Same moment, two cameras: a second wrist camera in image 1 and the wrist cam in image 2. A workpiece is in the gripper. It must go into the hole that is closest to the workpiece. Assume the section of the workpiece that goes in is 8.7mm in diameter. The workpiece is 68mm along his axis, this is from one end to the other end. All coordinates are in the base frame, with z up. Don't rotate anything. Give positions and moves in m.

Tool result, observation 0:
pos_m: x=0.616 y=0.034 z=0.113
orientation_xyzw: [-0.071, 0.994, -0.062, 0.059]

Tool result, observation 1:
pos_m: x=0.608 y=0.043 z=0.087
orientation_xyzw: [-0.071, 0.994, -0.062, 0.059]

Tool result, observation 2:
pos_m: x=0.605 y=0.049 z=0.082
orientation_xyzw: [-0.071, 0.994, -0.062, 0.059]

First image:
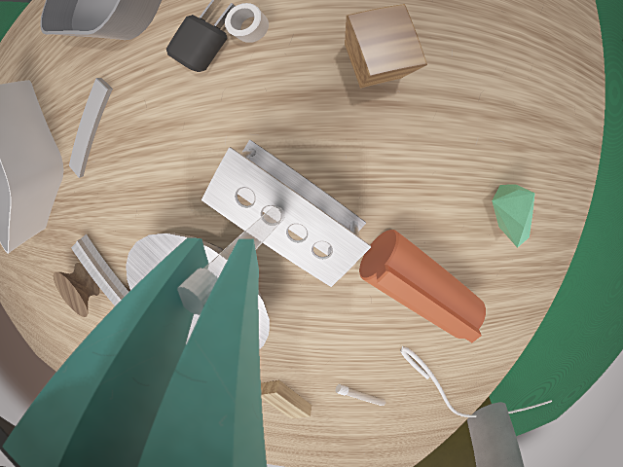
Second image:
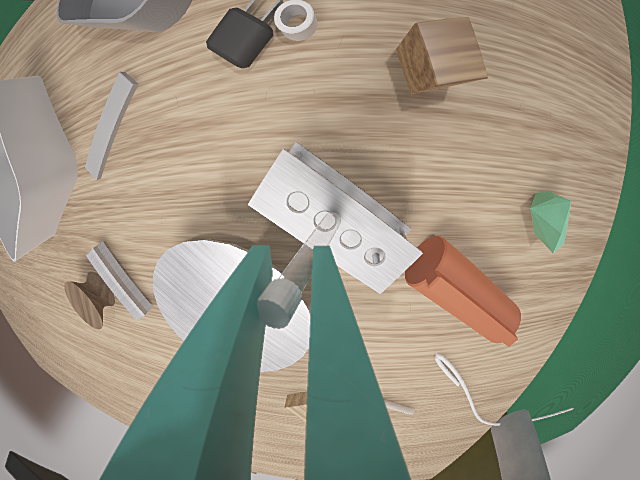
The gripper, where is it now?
x=0.605 y=0.049 z=0.082
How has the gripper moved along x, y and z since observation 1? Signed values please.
x=-0.003 y=0.006 z=-0.005
